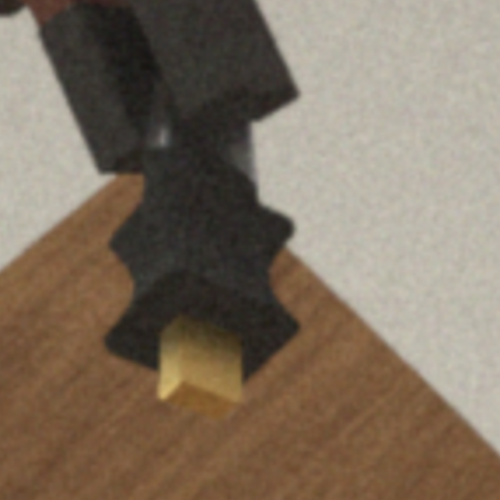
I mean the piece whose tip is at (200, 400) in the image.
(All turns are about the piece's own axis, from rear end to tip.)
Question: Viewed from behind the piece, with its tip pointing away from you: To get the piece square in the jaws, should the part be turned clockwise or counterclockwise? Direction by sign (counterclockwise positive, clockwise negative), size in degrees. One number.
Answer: 15.9
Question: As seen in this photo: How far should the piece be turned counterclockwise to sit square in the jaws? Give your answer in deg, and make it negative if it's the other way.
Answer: -15.9
